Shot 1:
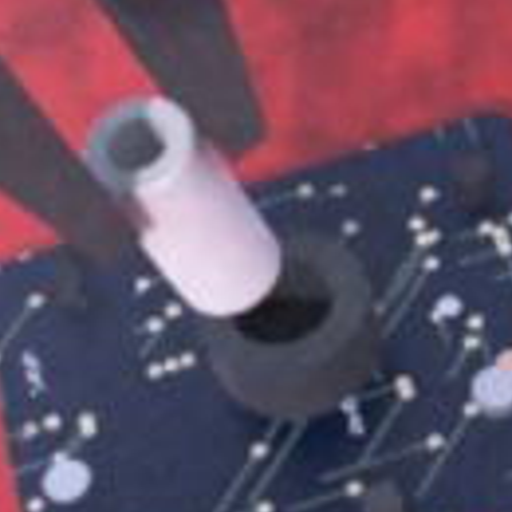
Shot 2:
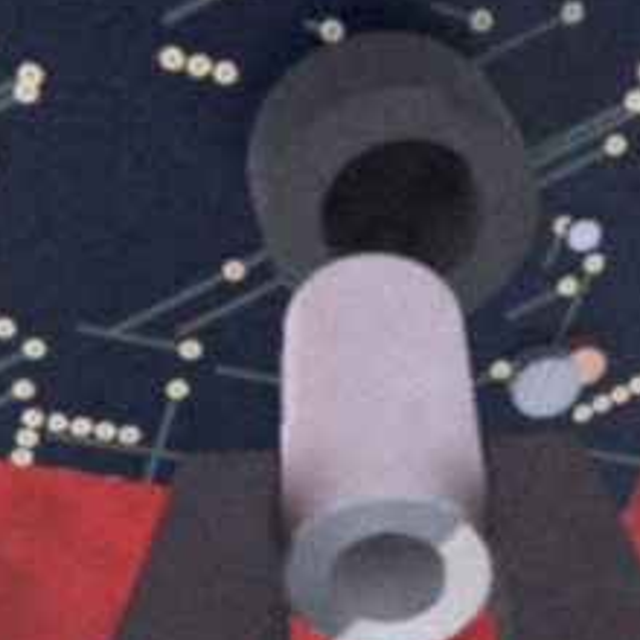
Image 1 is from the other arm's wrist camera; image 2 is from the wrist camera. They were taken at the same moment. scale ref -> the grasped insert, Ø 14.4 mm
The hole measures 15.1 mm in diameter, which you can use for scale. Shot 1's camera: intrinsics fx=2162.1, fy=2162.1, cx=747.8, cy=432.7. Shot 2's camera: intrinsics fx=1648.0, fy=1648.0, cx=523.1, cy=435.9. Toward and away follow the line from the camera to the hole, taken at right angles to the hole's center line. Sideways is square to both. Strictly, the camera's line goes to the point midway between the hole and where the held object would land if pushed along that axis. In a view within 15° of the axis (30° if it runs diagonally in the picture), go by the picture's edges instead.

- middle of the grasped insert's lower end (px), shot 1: [229, 267]
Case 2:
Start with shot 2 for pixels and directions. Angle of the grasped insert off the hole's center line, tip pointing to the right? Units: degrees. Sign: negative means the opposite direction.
+8
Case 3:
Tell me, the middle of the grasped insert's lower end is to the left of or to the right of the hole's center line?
left
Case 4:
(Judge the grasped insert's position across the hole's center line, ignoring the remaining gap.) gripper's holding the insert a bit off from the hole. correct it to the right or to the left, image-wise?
to the right
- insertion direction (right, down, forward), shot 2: [-0.25, -0.58, 0.78]
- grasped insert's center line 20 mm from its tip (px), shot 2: [383, 481]
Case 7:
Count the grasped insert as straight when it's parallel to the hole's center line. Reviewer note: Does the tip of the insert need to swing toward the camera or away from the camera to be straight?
The tip needs to swing 2° toward the camera.
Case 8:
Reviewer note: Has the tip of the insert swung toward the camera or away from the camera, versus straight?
The tip has swung 2° away from the camera.
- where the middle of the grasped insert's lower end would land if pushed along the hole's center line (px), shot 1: [256, 330]
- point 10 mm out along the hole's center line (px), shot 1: [264, 260]
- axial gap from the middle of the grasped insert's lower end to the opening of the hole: 15.3 mm
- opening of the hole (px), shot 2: [404, 216]
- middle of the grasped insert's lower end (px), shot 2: [374, 331]
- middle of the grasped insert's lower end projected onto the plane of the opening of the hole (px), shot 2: [343, 240]
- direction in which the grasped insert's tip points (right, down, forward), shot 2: [-0.10, -0.59, 0.80]
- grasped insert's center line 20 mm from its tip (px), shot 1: [171, 189]
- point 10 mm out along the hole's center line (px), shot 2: [426, 272]
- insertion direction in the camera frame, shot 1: [0.05, 0.52, 0.85]
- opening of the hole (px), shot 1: [281, 301]
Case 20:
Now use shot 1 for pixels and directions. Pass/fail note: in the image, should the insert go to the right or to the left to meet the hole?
To the right
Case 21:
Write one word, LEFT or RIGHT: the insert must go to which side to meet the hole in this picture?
RIGHT
